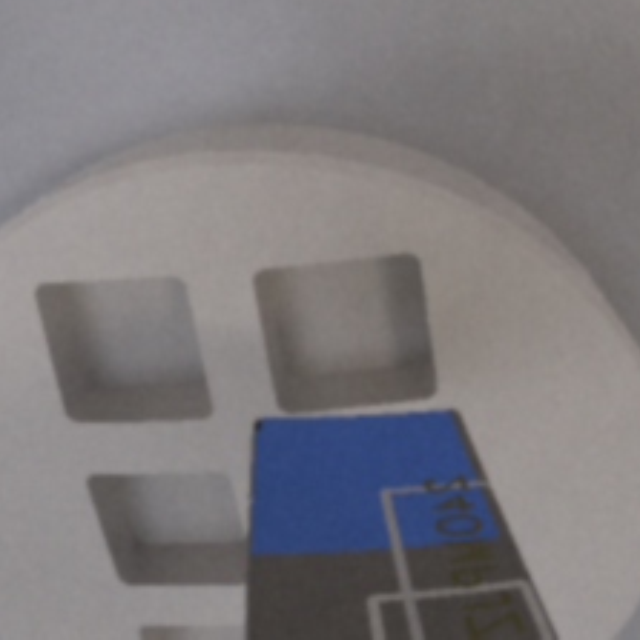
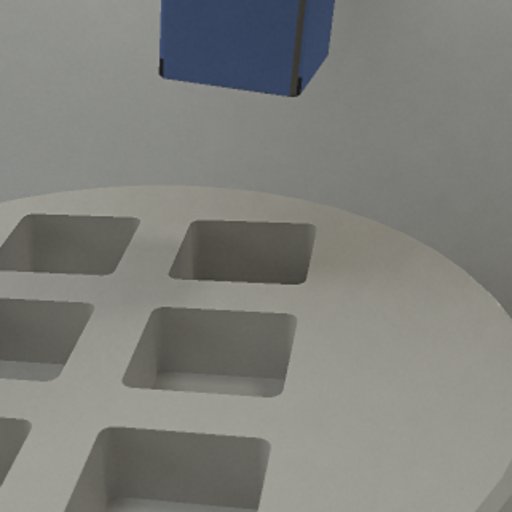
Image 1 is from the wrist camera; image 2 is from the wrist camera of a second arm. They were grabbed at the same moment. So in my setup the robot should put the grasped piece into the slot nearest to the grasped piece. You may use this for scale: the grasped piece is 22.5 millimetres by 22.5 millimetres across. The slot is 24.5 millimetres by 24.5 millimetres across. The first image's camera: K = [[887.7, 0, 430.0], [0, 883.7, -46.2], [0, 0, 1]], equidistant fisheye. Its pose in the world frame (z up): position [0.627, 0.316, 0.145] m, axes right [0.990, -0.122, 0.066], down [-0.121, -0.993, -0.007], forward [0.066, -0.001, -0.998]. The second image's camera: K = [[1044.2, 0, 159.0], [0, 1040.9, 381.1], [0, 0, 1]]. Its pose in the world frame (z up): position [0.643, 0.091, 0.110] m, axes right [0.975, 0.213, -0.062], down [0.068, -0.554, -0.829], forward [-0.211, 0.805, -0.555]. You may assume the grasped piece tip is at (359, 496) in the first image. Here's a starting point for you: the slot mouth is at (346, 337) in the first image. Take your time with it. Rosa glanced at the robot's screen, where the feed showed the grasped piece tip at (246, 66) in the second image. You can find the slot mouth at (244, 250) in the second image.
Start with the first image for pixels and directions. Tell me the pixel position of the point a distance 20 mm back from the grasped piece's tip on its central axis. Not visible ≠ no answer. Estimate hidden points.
(379, 607)

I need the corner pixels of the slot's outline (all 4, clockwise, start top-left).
(250, 269), (419, 251), (439, 397), (279, 414)

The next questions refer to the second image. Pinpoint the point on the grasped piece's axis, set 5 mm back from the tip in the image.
(248, 35)

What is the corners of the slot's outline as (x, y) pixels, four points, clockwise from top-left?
(192, 219), (318, 223), (305, 285), (166, 278)

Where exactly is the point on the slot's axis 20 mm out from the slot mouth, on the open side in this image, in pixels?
(243, 146)

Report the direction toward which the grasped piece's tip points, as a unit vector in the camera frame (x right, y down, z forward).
[-0.03, 0.82, 0.57]

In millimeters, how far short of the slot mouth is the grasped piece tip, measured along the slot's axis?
35.4 mm

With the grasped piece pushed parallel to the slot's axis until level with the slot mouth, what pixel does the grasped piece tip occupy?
(249, 262)

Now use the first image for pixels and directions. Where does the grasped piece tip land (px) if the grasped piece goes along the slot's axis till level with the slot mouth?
(361, 364)

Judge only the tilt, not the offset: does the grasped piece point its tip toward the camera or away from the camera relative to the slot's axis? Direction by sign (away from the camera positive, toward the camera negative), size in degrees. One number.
1

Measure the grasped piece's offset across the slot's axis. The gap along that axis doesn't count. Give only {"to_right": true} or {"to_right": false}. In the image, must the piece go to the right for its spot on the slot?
{"to_right": false}

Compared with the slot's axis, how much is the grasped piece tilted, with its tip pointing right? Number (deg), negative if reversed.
-5

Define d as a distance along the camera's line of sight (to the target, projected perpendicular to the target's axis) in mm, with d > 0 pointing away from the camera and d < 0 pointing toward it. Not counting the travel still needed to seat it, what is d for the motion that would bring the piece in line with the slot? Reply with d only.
-4.5

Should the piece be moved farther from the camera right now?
No

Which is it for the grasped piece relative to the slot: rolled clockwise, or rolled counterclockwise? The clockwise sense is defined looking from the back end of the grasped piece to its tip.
Clockwise

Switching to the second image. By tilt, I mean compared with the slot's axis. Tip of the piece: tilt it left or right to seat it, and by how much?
Right by 5°

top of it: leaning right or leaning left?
right

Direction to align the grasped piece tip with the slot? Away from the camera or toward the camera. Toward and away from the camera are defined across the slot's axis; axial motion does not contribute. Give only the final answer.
Away

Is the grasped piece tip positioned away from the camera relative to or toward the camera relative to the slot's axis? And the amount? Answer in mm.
Toward, 5.0 mm
